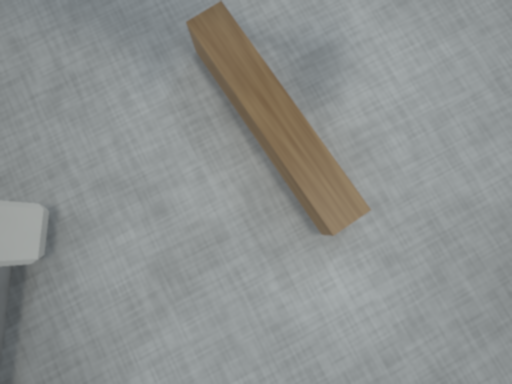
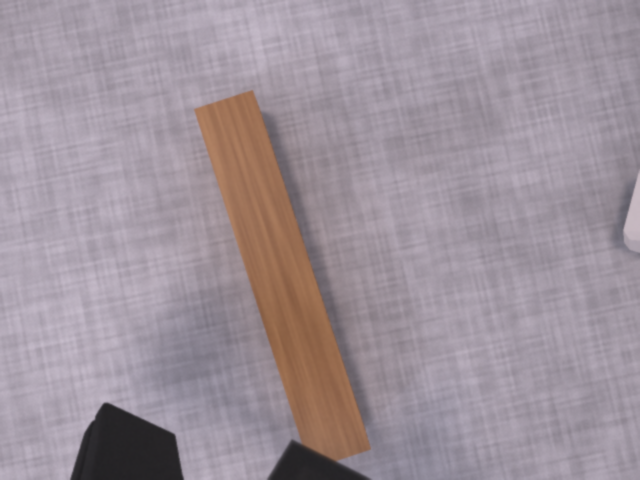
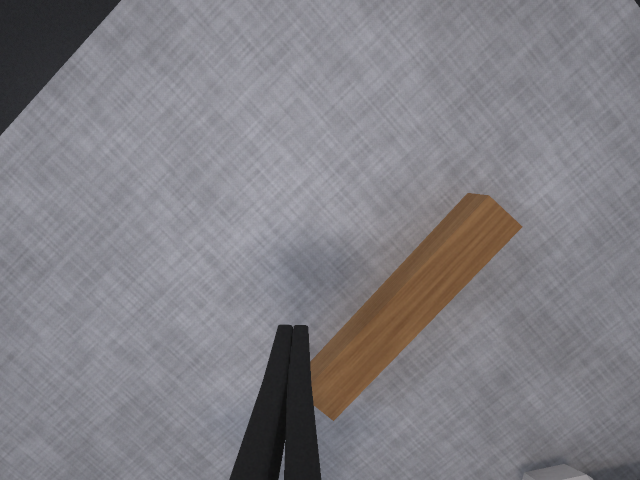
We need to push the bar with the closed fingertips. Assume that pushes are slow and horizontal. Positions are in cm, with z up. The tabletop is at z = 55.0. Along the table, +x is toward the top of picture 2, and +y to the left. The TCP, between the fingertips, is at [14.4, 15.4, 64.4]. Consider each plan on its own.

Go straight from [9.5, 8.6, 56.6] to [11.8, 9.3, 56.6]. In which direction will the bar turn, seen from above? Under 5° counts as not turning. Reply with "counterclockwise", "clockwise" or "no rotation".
no rotation

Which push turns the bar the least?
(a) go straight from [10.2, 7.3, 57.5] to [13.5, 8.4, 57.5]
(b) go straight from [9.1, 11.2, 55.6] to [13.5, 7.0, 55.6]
(a)

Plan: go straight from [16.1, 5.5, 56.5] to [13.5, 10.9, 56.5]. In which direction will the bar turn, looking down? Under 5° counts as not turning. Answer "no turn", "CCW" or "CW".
CW

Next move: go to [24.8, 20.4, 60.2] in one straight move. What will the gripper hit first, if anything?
Nothing

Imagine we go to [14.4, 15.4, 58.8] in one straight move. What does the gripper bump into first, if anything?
Nothing

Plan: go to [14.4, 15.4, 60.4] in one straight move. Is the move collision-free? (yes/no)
yes
